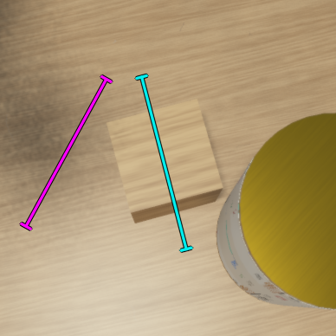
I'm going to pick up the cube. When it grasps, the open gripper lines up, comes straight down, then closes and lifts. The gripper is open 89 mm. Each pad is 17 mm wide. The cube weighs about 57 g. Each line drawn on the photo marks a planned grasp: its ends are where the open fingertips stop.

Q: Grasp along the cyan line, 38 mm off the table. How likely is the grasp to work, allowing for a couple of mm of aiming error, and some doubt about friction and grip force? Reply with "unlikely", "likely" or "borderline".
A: likely
